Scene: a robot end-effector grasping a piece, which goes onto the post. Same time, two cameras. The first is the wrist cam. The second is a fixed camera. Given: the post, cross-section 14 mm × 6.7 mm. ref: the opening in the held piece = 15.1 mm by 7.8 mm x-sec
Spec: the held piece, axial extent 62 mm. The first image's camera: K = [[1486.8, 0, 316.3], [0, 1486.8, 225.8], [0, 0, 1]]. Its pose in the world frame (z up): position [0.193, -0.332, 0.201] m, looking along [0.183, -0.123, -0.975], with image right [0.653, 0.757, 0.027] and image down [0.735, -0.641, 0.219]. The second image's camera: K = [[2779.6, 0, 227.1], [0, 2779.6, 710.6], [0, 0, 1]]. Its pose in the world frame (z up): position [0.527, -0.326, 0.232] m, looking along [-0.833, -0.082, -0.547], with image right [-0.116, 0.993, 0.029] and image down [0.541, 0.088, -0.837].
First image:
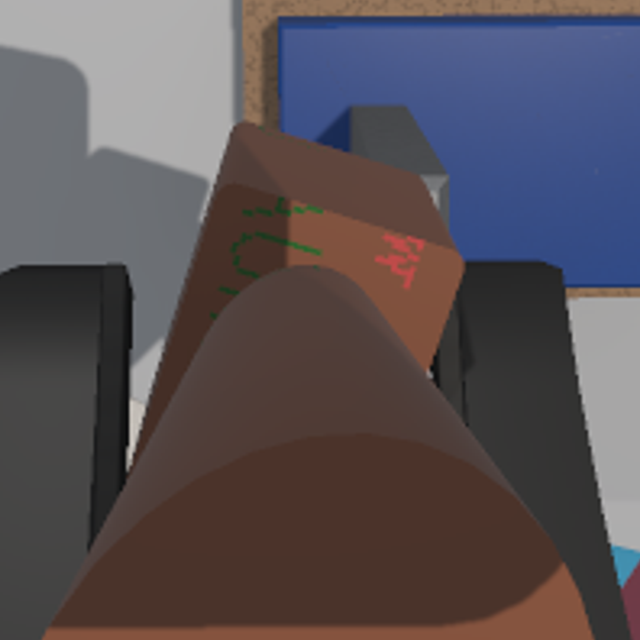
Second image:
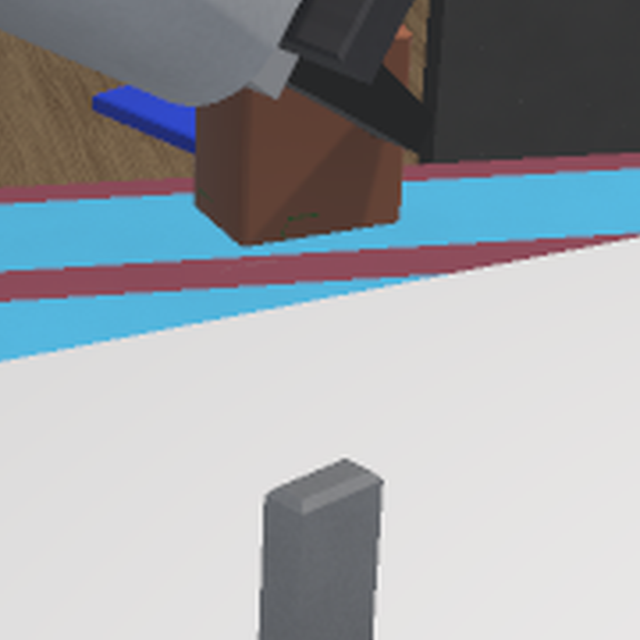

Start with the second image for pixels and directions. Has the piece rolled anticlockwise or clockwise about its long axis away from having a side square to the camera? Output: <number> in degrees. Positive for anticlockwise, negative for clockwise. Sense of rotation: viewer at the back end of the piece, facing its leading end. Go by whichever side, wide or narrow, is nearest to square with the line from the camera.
+27
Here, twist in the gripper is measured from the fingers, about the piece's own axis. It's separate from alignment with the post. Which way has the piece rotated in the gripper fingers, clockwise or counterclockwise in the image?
Clockwise
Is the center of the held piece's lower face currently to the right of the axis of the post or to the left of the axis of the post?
Left
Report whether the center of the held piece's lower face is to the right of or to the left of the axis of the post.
Left
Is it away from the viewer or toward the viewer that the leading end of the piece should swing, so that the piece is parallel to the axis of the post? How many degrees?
0°
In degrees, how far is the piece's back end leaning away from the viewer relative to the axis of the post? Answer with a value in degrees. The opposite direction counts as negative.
0
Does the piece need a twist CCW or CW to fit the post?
It needs an 18° twist CCW.
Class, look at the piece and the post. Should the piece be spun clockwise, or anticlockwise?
anticlockwise
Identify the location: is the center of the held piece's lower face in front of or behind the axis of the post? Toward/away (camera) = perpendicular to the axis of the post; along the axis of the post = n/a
Behind
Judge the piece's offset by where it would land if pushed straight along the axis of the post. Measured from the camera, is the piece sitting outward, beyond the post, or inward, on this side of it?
Outward
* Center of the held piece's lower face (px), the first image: (286, 290)
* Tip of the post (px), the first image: (413, 254)
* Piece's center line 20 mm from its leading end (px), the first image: (286, 378)
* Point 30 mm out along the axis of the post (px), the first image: (450, 353)
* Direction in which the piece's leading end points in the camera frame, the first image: [-0.02, -0.22, 0.98]
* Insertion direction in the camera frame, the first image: [-0.03, -0.22, 0.98]
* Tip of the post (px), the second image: (324, 478)
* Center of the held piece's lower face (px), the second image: (296, 214)
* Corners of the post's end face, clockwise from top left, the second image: (278, 486), (345, 457), (370, 470), (302, 499)
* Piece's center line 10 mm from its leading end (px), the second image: (299, 135)
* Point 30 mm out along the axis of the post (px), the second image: (337, 252)
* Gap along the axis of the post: 29.6 mm
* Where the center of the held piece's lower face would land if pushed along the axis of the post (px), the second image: (286, 432)
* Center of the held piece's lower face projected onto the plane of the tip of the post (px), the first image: (284, 204)
